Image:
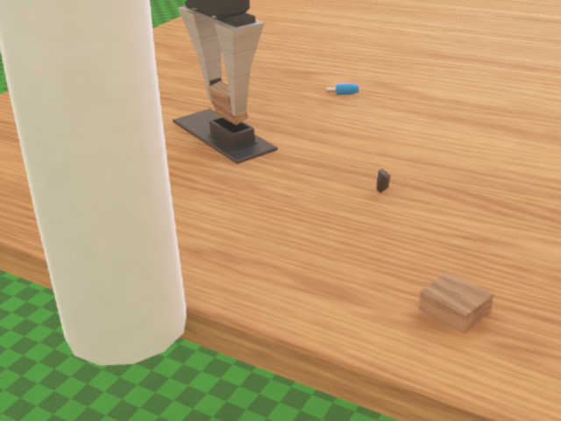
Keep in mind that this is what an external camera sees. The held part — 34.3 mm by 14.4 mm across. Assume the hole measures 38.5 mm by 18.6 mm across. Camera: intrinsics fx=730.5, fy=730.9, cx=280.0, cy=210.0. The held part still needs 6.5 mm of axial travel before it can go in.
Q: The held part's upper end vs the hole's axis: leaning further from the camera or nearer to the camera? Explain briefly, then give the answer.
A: If it were straight, the held part would be seen about 67° from end-on
It's seen about 61° from end-on
Its upper end leans 67 - 61 = 6° nearer to the camera, so its lower end points further from the camera
So: Nearer
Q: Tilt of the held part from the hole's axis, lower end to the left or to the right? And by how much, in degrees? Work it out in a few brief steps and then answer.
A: Lower end at (232, 116)
20 mm back along its center line: (226, 97)
If it were straight, that would be at (230, 96)
The difference has a component of 3.8 px to the left
At about 1.09 px/mm, that's 3.8 / 1.09 = 3.5 mm
Its upper end leans asin(3.5 / 20) = 10° that way, so its lower end points to the right
So: 10° right
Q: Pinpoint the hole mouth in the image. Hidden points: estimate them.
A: (231, 124)
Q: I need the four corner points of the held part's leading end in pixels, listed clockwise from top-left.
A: (216, 114), (228, 107), (247, 118), (236, 124)
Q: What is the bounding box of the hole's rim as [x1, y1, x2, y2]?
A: [212, 115, 250, 133]
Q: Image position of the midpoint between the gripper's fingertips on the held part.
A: (227, 107)
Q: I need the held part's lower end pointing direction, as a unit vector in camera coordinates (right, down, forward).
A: [0.21, 0.77, 0.60]
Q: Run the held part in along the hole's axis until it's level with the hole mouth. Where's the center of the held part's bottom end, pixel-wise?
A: (232, 122)
